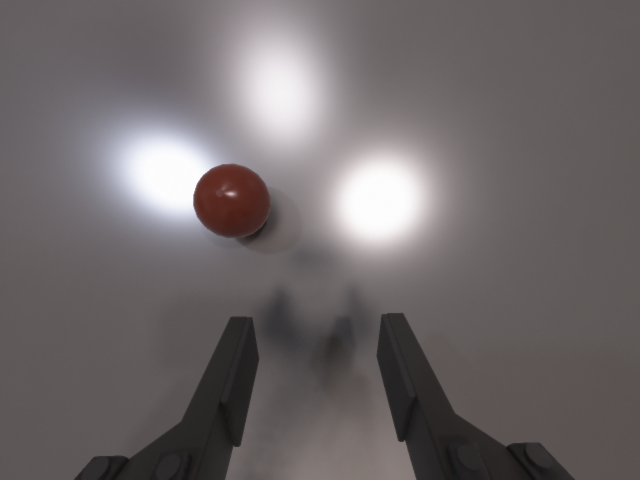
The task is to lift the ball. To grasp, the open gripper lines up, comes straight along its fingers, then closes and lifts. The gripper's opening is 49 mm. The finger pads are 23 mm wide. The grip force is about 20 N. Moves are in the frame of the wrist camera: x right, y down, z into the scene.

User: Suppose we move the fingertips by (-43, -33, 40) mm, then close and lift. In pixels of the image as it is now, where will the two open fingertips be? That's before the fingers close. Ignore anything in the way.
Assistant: (195, 251) and (284, 249)

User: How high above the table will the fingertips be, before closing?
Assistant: 9 mm

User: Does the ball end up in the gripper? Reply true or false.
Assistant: false
